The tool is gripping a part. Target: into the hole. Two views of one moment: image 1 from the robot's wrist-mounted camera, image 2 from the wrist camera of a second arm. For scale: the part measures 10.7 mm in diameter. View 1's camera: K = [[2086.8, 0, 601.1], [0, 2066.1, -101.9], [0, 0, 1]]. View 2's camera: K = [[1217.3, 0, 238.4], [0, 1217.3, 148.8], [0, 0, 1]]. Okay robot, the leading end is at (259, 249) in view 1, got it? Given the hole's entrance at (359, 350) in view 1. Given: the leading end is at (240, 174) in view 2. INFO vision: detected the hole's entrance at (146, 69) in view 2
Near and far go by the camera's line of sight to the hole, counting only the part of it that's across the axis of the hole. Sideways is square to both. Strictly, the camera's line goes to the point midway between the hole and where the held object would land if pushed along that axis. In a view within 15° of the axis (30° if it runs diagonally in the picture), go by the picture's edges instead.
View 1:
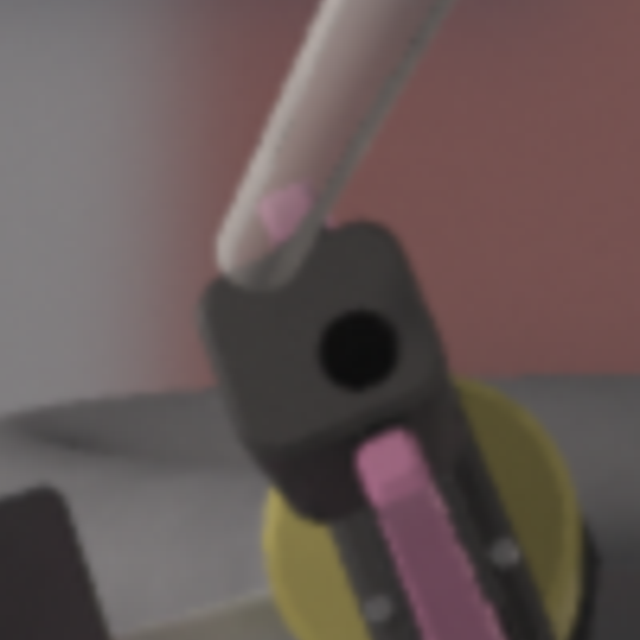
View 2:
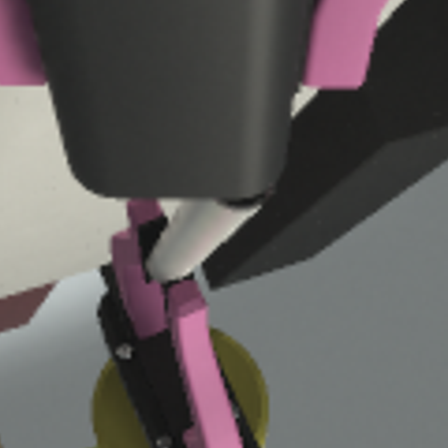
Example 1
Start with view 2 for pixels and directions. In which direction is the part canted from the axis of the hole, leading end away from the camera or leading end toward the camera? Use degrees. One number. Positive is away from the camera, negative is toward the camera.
-15.0
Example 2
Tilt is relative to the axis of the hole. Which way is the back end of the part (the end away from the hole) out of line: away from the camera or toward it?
Away from the camera
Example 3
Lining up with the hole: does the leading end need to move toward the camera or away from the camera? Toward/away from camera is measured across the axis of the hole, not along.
Away
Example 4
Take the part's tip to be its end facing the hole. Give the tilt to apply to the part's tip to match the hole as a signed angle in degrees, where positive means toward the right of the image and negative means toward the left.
-5.4°
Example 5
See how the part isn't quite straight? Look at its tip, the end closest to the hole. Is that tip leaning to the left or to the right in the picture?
Right
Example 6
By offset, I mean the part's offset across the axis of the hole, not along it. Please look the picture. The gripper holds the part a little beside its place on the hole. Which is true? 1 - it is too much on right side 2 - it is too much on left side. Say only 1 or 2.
1
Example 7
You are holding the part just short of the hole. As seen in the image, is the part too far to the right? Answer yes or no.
Yes
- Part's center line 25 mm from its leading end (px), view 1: (290, 190)
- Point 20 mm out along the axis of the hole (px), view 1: (344, 311)
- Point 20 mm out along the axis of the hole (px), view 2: (153, 136)
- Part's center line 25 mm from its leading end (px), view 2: (220, 198)
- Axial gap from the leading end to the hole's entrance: 17.6 mm
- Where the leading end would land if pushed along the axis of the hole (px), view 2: (243, 118)
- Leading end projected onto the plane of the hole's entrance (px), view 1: (277, 286)
